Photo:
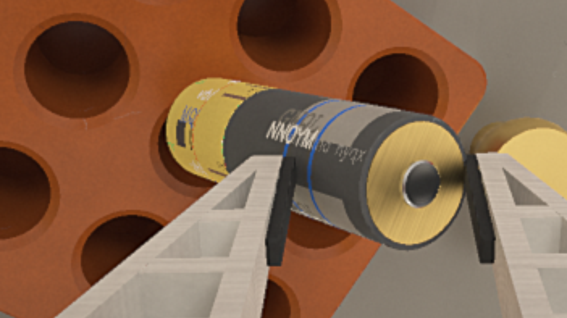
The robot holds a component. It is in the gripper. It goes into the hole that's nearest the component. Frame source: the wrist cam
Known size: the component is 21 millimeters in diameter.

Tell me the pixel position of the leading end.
[212, 127]
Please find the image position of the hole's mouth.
[207, 145]
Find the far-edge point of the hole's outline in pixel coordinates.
[222, 187]
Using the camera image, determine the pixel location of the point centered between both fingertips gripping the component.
[379, 166]
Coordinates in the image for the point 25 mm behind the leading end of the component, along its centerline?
[270, 143]
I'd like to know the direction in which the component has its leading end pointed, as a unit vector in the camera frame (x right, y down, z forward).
[-0.59, -0.11, 0.80]
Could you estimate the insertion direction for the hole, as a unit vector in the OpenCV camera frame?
[-0.28, -0.28, 0.92]
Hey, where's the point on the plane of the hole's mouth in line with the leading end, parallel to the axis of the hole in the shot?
[206, 112]
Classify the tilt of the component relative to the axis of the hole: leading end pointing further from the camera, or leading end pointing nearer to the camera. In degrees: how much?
1.5° further
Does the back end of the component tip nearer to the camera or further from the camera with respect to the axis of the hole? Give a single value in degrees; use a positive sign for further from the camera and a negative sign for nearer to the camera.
-1.5
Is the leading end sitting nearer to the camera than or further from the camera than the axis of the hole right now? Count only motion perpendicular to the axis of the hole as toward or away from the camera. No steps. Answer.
Nearer
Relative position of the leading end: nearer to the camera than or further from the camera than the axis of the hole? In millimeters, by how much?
7.5 mm nearer
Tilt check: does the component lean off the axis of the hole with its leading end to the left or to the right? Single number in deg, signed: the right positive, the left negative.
-21.3
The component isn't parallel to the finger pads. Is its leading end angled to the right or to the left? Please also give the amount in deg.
35.9° left
